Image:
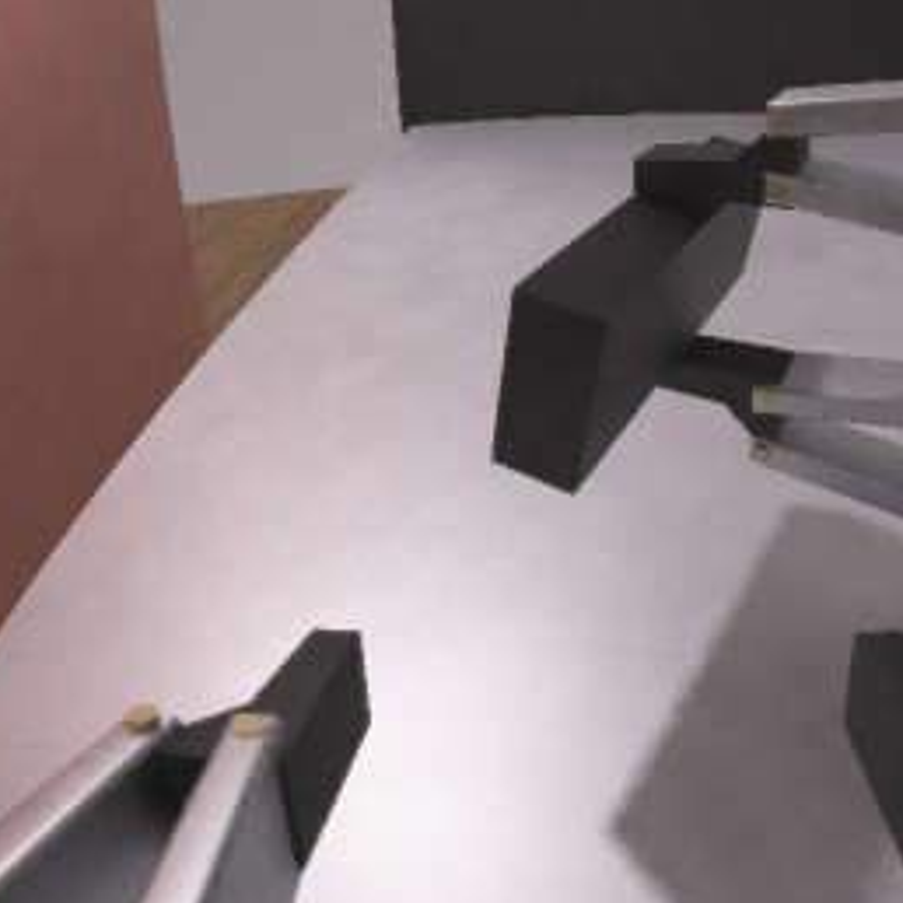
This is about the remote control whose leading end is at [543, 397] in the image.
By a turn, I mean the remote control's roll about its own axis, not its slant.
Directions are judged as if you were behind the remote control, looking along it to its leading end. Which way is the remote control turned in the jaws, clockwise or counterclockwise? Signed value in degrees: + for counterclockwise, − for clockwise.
+12
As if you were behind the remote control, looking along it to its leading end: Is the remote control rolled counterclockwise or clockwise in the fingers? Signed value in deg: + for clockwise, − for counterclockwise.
-12
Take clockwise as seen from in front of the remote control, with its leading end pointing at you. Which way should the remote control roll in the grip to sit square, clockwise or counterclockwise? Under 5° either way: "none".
counterclockwise
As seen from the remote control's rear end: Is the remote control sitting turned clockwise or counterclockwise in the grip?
counterclockwise
